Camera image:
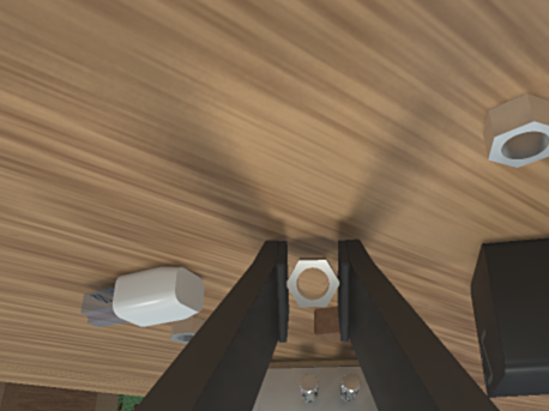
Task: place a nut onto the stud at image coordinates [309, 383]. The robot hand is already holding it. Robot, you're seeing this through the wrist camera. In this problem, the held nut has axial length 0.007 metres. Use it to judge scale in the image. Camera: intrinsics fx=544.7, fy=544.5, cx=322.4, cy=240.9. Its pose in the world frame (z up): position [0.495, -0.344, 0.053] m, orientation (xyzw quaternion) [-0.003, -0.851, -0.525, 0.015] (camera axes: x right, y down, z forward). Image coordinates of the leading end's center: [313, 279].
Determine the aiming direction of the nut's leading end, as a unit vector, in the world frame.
[-0.03, 0.85, -0.53]
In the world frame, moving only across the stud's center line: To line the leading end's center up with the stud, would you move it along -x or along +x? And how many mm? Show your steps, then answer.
Move right ≈ -2.2 mm, along [-1.00, 0.00, 0.03]
Move down in the image ≈ 9.3 mm, along [0.03, 0.00, 1.00]
x: -2.2 × -1.0 + 9.3 × 0.03 = 2.5 mm
Answer: 2.5 mm +x
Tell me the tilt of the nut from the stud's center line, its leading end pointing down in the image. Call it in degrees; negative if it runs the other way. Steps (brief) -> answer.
Leading end at [313, 279]
10 mm back along its center line: [312, 285]
If it were straight, that would be at [313, 265]
The difference has a component of 18.2 px down in the image
At about 3.45 px/mm, that's 18.2 / 3.45 = 5.3 mm
Its tail end leans asin(5.3 / 10) = 32° that way, so its leading end points up in the image
Answer: -32
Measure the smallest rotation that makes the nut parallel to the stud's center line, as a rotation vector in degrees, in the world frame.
[32, 0, -2]
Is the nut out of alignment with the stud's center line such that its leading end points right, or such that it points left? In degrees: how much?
1° right
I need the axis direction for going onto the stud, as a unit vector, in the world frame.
[0.00, 1.00, 0.00]
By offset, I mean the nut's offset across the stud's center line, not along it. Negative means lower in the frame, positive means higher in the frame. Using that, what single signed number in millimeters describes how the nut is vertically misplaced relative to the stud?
+9.3 mm
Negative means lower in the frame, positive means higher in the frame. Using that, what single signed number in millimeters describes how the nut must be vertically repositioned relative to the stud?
-9.3 mm
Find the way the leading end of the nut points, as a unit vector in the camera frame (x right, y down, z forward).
[0.00, -0.09, 1.00]
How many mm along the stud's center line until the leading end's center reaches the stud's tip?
Unclear from nearly end-on: about 74 to 100 mm. A side view would settle it.
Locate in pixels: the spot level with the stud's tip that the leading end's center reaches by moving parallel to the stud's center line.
[314, 361]
